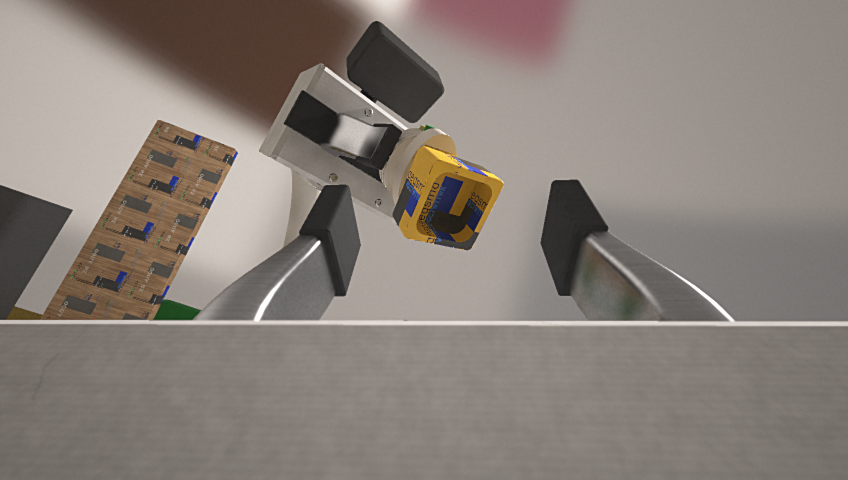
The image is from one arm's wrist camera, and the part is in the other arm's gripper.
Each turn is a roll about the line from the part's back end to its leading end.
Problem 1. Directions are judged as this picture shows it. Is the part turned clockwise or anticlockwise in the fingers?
anticlockwise
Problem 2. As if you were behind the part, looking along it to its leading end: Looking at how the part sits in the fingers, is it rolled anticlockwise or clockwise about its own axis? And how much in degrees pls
15 deg clockwise
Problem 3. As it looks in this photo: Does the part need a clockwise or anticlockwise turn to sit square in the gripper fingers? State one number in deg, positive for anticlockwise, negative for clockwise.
-15
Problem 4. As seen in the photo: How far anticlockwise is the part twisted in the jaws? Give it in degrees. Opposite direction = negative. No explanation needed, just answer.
15
